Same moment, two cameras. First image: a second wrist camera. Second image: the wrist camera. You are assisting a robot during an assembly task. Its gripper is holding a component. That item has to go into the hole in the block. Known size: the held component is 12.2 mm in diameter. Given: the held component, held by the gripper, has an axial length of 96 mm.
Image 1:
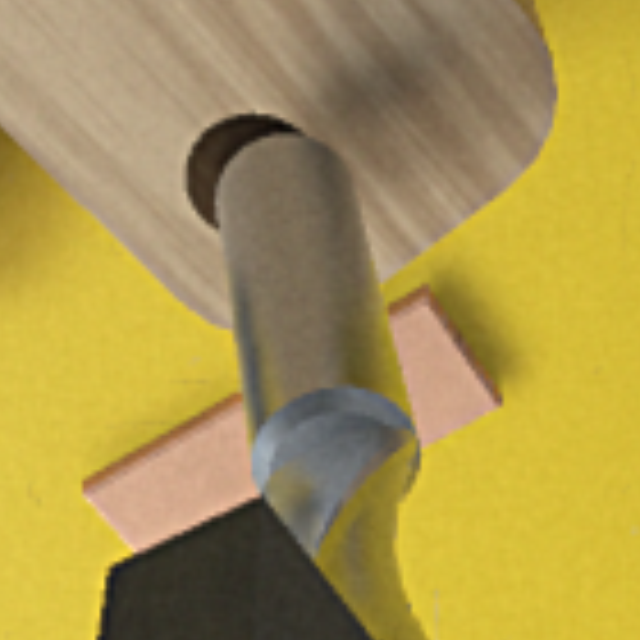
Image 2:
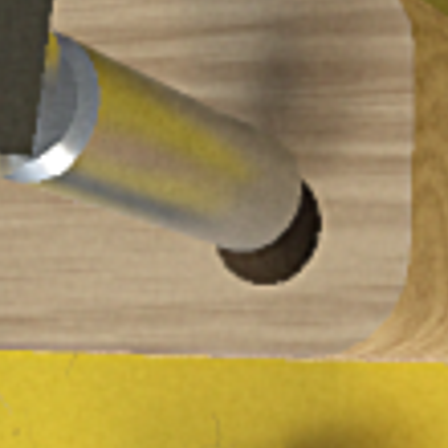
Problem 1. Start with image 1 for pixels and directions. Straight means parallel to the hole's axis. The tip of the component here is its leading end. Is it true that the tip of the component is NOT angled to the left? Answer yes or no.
no
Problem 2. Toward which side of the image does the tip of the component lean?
Left
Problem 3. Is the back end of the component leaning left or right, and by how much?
Right, 4°
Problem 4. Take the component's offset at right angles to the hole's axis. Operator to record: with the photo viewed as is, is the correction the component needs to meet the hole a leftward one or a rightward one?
Leftward
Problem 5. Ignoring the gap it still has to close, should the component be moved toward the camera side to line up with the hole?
No
